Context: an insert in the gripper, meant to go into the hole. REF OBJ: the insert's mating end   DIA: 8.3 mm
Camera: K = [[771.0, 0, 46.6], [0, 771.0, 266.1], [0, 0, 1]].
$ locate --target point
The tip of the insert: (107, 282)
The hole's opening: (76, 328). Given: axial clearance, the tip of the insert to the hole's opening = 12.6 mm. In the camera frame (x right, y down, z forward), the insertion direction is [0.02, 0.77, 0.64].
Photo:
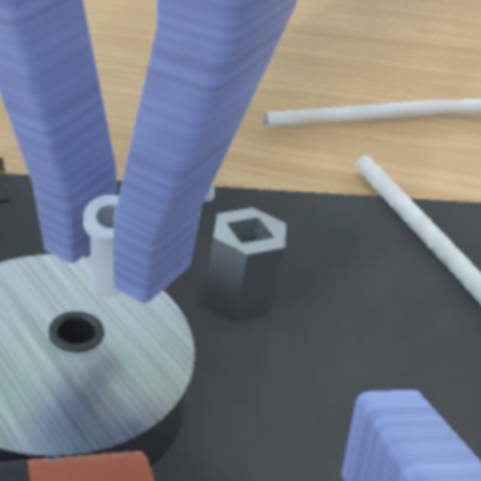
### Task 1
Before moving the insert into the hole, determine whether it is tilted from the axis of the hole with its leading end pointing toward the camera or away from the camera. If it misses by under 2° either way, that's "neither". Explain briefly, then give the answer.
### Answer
Leading end at (107, 282)
20 mm back along its center line: (109, 235)
If it were straight, that would be at (110, 214)
The difference has a component of 16.6 px toward the camera
At about 2.69 px/mm, that's 16.6 / 2.69 = 6.2 mm
Its upper end leans asin(6.2 / 20) = 18° that way, so its leading end points away from the camera
=> away
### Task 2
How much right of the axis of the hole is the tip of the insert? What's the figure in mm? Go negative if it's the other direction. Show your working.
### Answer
Leading end at (107, 282), hole at (76, 328)
Gap along the axis ≈ 12.6 mm
Pushed straight in, it lands at (105, 320)
Its miss has a component of 29.1 px right
Scale that way ≈ 4.01 px/mm
Offset = 29.1 / 4.01 = 7.3 mm
=> 7.3
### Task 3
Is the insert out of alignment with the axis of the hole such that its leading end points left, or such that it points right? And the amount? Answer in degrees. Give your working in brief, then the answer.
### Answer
Leading end at (107, 282)
20 mm back along its center line: (109, 235)
If it were straight, that would be at (110, 214)
The difference has a component of 0.6 px left
At about 4.52 px/mm, that's 0.6 / 4.52 = 0.1 mm
Its upper end leans asin(0.1 / 20) = 0° that way
=> 0°
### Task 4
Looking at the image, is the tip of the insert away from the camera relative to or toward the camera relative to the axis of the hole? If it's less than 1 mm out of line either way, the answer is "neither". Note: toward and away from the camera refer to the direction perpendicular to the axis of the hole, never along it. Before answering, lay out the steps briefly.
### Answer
Leading end at (107, 282), hole at (76, 328)
Gap along the axis ≈ 12.6 mm
Pushed straight in, it lands at (105, 320)
Its miss has a component of 9.4 px away from the camera
Scale that way ≈ 2.79 px/mm
Offset = 9.4 / 2.79 = 3.4 mm
=> away
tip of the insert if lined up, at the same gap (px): (76, 290)
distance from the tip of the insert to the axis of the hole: 8.0 mm
